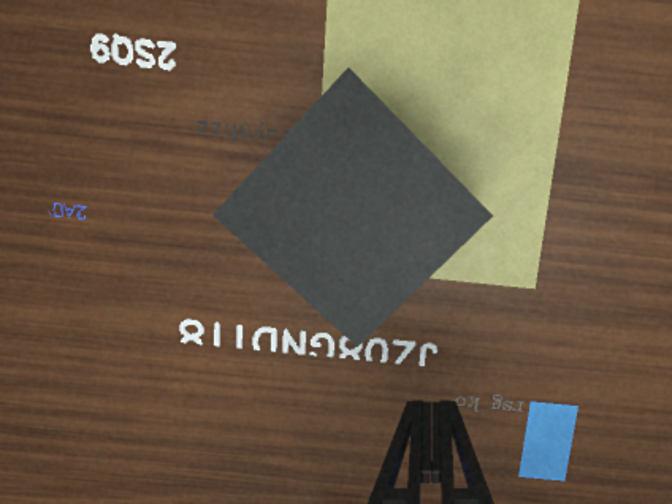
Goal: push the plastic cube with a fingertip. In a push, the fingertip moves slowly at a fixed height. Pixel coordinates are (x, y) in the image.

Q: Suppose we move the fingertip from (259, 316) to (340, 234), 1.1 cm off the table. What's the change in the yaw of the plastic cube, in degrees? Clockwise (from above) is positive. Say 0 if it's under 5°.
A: 0
